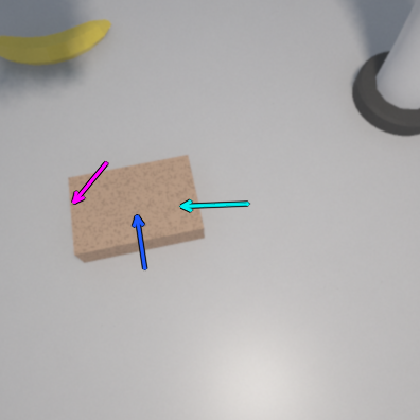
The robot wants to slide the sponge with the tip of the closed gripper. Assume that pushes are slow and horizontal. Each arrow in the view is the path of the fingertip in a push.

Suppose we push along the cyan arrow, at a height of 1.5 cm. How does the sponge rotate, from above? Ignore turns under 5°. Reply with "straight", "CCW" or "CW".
straight

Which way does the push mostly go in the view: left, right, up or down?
left

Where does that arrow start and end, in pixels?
From (247, 203) to (182, 206)
